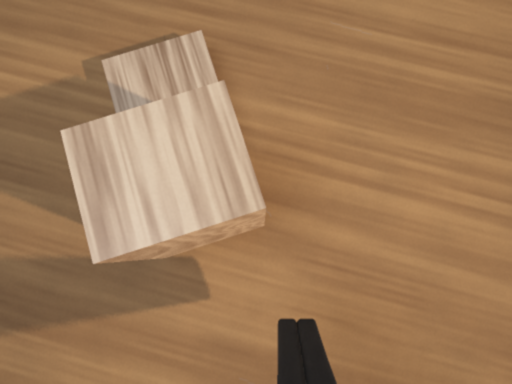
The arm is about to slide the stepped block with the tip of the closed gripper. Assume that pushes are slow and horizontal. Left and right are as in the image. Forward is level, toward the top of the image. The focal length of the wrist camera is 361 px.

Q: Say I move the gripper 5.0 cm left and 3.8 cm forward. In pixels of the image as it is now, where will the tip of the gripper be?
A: [134, 210]

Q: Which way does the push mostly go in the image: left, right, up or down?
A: left

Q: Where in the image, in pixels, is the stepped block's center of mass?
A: [183, 166]

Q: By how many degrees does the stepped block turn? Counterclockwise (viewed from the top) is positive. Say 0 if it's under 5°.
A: -25
